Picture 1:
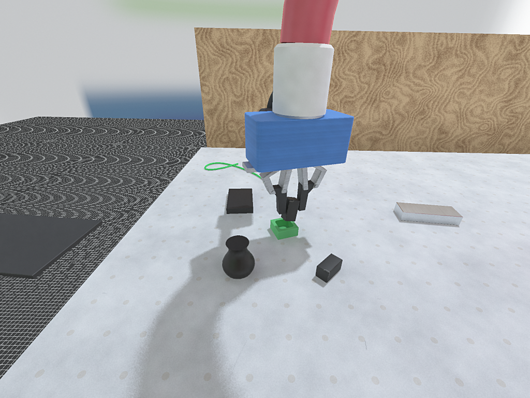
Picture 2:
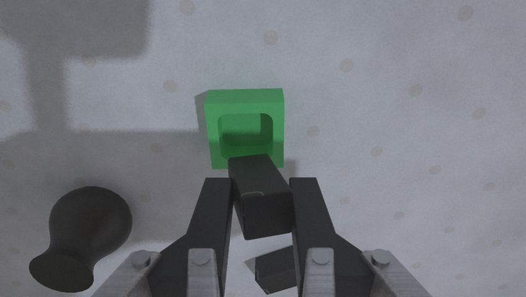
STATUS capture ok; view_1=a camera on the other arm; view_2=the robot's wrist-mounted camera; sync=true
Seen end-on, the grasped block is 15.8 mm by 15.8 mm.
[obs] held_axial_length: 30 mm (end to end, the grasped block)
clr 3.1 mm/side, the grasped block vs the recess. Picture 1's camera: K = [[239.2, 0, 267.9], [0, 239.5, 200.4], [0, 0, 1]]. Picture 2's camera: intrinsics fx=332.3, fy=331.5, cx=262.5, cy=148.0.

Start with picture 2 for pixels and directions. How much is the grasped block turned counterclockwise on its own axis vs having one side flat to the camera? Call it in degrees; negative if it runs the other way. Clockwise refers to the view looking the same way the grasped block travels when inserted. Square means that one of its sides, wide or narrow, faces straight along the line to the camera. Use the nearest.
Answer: -20
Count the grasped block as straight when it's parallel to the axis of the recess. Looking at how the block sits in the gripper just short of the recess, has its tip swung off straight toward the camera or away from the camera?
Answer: Its tip has swung 11° away from the camera.
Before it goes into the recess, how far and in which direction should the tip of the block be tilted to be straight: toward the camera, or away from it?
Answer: 11° toward the camera
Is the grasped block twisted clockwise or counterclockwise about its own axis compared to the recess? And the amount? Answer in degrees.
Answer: Clockwise, 1 degree
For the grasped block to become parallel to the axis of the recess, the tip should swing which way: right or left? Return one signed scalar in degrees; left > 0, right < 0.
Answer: -13
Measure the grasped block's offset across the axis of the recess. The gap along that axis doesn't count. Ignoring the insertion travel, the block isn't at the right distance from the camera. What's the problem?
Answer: It's too far from the camera.
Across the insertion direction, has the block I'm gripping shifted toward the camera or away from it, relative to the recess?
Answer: It has shifted away from the camera.
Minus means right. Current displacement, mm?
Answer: -1.9 mm
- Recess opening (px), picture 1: [284, 223]
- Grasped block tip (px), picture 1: [287, 219]
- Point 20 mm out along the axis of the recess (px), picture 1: [284, 211]
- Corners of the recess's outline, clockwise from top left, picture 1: [274, 220], [288, 218], [294, 226], [280, 229]
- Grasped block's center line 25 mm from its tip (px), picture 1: [291, 201]
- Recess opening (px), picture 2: [246, 137]
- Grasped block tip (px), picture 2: [248, 173]
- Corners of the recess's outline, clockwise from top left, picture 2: [216, 114], [273, 112], [273, 159], [221, 160]
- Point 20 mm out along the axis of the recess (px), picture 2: [244, 166]
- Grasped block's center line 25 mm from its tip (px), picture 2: [264, 207]
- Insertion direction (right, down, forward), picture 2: [-0.01, -0.54, 0.84]
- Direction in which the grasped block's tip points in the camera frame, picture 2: [-0.24, -0.37, 0.90]
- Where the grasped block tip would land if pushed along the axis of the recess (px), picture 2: [249, 155]
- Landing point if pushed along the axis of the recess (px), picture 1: [287, 226]
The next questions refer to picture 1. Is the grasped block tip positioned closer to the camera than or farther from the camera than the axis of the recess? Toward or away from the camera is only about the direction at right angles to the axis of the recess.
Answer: Closer
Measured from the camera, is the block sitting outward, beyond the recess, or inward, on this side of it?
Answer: Inward
